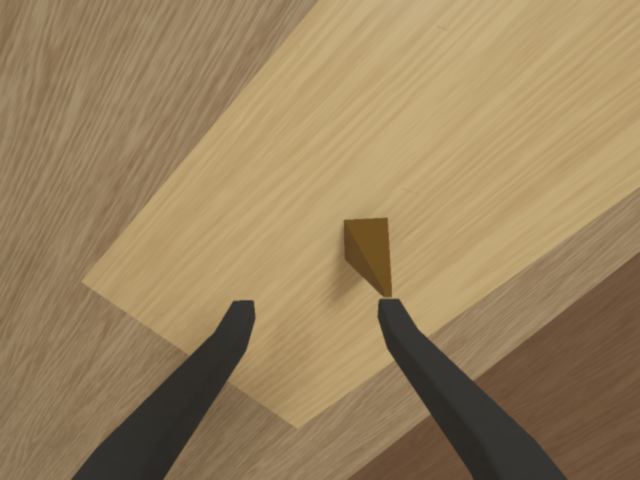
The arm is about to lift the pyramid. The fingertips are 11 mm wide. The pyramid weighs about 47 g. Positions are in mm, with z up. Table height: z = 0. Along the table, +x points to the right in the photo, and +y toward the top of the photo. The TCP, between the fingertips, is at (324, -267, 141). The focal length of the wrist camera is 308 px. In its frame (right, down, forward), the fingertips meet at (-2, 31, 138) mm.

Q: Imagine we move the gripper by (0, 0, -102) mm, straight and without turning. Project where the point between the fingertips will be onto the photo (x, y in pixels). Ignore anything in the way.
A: (315, 229)

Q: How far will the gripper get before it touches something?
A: All the way

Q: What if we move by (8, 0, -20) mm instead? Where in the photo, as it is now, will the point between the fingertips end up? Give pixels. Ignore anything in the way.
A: (331, 286)

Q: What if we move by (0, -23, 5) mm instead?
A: (316, 357)

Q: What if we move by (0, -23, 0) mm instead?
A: (316, 349)

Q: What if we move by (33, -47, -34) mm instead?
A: (370, 342)
